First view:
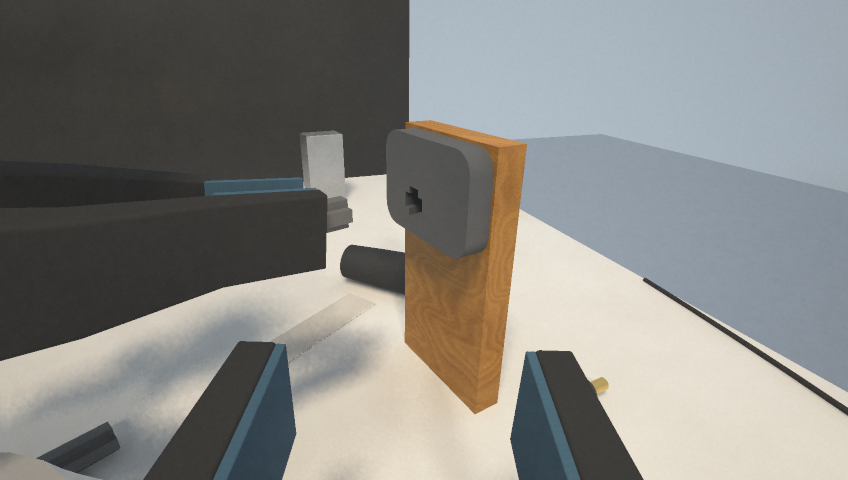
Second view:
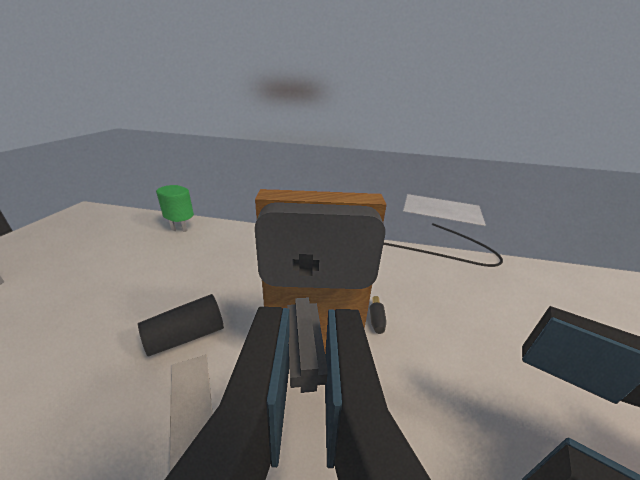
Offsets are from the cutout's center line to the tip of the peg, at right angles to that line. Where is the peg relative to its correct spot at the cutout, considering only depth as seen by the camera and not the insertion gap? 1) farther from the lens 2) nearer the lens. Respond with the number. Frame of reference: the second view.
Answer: 2

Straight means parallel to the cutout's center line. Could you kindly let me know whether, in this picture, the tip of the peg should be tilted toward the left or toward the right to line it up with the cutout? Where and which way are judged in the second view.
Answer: The tip should be tilted toward the right.
